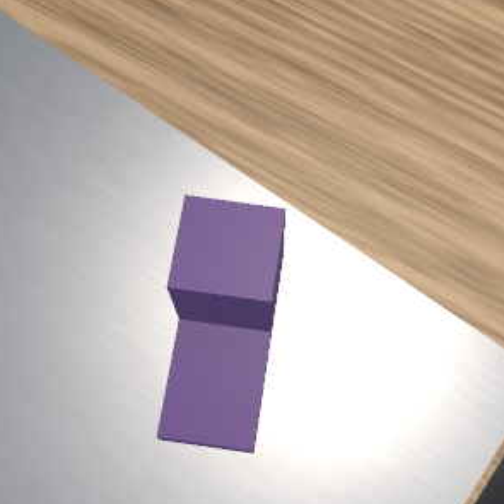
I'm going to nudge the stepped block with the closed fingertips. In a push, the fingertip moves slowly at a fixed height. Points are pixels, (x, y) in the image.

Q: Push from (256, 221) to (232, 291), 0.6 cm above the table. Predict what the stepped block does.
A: It slides along with almost no turn.
